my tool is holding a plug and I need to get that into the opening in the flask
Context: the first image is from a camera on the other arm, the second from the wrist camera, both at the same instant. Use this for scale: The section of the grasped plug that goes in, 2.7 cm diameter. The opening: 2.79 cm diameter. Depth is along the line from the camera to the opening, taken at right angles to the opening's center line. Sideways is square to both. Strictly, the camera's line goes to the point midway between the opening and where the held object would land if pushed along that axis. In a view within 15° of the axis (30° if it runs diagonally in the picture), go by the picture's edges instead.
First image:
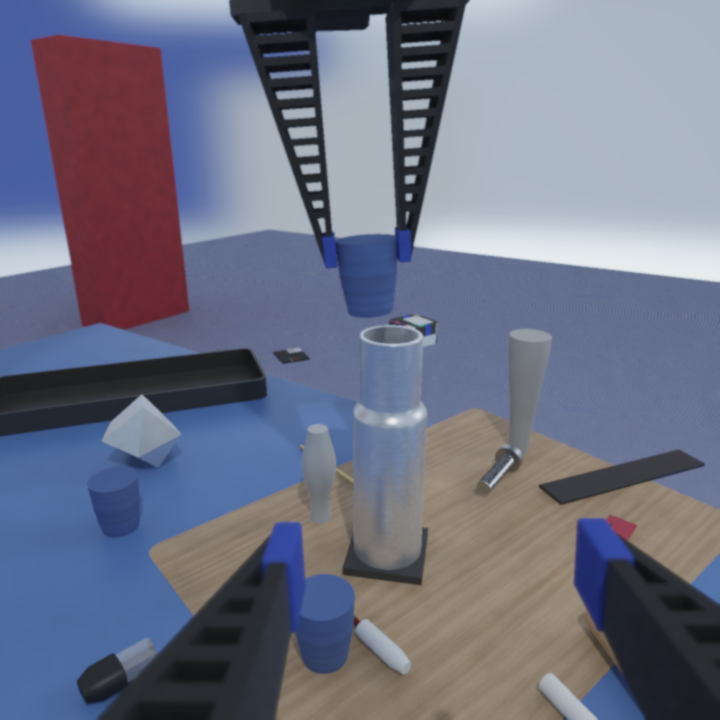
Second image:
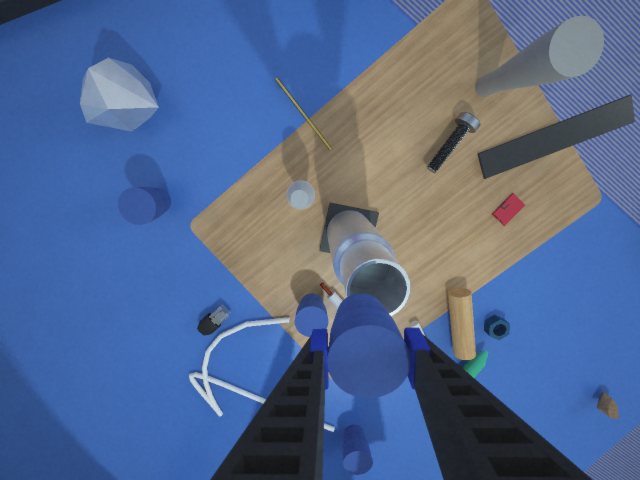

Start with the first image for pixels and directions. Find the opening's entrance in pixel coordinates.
(391, 334)

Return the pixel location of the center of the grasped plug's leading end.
(370, 311)

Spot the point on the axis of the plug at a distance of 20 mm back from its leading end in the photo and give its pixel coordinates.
(367, 270)

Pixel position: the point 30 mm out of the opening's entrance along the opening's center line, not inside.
(392, 276)

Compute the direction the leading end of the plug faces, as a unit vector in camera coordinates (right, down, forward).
[0.07, 0.93, 0.35]

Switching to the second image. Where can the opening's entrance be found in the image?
(378, 290)

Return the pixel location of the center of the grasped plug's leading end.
(360, 315)

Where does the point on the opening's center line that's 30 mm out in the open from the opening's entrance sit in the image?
(393, 319)

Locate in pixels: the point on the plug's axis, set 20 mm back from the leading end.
(364, 339)

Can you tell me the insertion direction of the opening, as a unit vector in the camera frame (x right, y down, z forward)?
[-0.02, -0.24, 0.97]

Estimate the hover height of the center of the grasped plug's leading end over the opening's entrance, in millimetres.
14.1

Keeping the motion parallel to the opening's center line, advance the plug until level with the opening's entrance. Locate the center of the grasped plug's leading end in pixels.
(356, 302)

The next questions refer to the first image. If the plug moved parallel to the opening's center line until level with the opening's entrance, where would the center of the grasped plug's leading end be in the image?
(370, 339)

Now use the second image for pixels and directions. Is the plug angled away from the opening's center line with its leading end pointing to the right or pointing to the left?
right

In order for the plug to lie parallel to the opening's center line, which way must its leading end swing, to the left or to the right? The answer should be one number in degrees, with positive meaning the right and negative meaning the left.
-3

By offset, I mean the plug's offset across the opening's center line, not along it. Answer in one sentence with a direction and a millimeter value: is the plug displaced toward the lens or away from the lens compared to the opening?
It is displaced 1.7 mm away from the lens.

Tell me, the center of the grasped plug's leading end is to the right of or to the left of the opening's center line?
left
